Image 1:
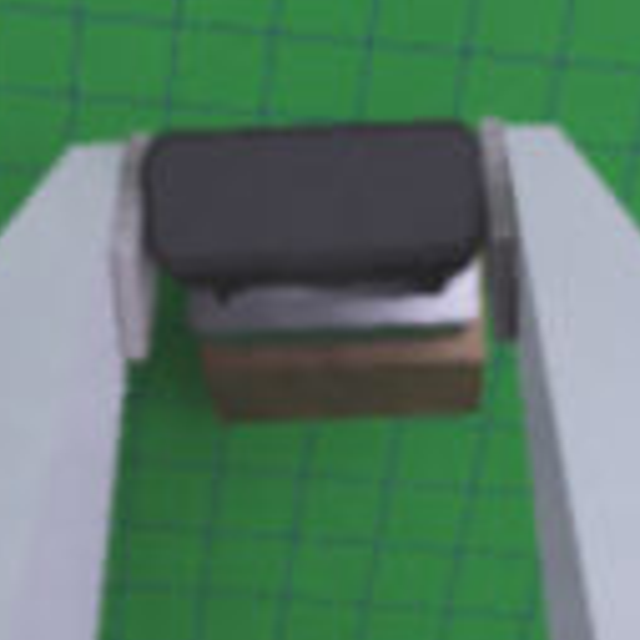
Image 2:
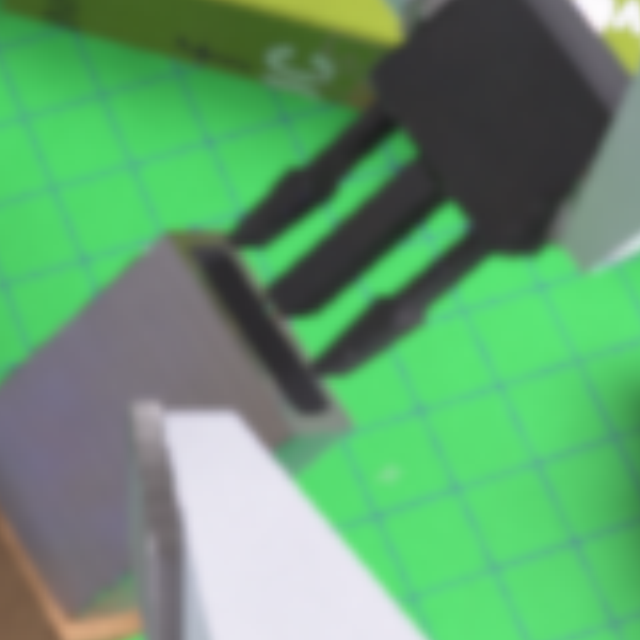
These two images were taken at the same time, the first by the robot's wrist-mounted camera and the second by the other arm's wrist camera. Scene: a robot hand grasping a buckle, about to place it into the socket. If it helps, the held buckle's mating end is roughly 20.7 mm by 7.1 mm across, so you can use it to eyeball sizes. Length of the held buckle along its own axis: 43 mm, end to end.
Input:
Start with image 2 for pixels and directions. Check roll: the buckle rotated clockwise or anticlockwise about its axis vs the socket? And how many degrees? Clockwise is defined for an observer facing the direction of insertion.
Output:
0.0 deg
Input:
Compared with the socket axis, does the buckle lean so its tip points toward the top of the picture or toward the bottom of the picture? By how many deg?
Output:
0.0 deg
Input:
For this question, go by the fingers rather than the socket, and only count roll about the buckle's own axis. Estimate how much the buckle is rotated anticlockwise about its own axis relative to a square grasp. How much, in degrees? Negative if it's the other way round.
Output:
0.0
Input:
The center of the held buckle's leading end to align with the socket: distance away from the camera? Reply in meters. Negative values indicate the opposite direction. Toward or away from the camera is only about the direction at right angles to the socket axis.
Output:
0.0000
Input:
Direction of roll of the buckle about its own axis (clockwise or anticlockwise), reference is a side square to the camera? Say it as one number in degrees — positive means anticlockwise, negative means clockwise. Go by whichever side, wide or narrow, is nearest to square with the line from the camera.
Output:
-18.3
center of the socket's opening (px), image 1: x=331, y=254
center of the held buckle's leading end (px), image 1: x=330, y=250
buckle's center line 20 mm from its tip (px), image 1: x=323, y=227
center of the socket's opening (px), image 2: x=260, y=328
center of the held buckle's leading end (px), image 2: x=286, y=305
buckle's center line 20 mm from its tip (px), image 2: x=422, y=188
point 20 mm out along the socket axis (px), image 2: x=394, y=212
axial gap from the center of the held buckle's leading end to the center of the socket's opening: 0.0040 m
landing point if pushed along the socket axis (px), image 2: x=260, y=328
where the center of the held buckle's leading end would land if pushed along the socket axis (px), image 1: x=331, y=254
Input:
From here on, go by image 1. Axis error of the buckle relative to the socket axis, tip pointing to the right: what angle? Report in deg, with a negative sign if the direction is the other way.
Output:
0.0
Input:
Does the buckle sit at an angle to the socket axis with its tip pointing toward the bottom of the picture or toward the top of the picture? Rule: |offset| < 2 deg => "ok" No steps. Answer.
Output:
ok
